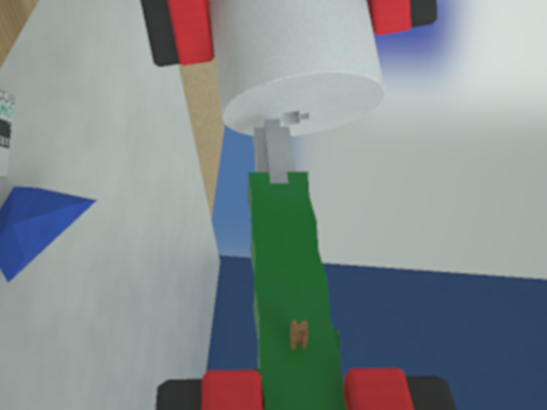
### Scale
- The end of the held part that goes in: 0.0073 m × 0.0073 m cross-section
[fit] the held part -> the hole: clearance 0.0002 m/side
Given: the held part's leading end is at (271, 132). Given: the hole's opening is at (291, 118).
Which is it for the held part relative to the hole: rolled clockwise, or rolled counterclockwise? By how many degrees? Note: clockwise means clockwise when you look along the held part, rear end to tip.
Clockwise, 8°
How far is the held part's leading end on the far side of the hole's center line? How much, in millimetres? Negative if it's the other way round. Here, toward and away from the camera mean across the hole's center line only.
-4.3
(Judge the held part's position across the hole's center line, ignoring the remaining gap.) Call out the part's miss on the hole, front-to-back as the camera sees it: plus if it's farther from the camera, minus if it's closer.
-4.3 mm
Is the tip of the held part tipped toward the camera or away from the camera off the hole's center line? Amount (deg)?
Away, 31°
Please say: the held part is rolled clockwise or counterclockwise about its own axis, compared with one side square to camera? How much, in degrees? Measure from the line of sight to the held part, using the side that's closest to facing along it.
Clockwise, 7°
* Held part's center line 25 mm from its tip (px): (281, 222)
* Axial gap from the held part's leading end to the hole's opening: 4.0 mm
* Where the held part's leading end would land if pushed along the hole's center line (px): (268, 114)
